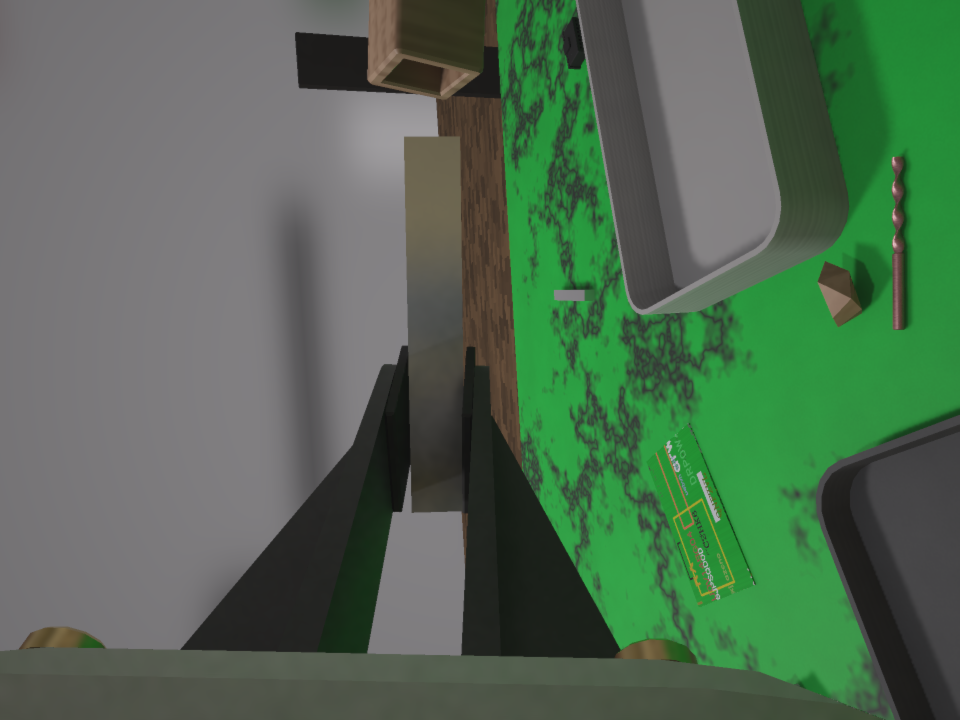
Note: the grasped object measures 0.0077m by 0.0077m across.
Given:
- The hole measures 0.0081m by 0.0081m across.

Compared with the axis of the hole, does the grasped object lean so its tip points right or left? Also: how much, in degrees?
left, 3°
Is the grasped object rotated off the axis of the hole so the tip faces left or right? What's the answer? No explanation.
left
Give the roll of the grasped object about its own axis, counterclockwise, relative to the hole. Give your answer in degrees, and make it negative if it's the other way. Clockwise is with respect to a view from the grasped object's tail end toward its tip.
24
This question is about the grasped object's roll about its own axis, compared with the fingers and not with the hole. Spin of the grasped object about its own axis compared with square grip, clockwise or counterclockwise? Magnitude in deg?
clockwise, 4°
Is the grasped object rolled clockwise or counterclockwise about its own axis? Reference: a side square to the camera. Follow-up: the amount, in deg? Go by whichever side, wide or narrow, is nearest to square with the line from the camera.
counterclockwise, 1°
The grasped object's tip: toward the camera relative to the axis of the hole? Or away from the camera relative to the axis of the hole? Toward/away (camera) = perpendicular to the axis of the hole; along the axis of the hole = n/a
away
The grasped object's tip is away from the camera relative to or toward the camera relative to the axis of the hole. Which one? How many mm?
away, 9.2 mm
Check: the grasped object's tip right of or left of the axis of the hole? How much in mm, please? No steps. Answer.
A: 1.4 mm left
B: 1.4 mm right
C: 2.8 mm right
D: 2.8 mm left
B
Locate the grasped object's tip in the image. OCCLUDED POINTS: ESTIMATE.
(432, 143)
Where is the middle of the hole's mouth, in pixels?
(423, 78)
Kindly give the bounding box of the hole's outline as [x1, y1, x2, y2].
[383, 59, 466, 95]
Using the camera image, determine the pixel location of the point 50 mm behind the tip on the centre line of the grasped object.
(438, 485)
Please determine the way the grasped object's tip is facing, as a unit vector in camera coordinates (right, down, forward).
[-0.01, -1.00, -0.08]
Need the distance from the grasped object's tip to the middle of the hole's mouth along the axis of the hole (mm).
5.6 mm
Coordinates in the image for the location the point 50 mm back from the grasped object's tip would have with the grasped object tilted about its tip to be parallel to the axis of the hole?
(423, 487)
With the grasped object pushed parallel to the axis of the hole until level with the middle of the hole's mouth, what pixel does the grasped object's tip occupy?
(433, 104)
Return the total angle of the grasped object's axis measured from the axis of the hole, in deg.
3°
